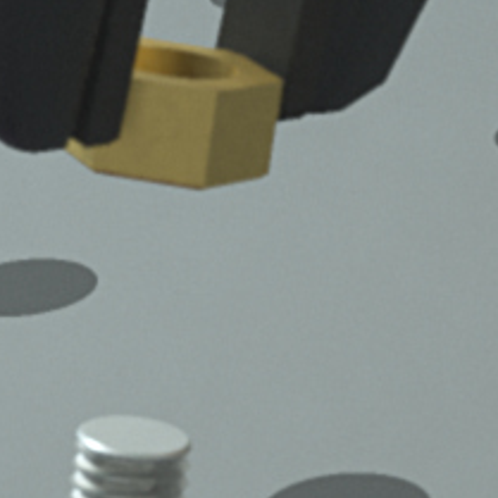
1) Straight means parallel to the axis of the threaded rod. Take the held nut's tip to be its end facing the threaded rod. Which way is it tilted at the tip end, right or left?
left

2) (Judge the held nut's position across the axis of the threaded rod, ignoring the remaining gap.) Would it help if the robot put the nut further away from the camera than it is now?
No

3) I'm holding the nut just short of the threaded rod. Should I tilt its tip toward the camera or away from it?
Away from the camera.
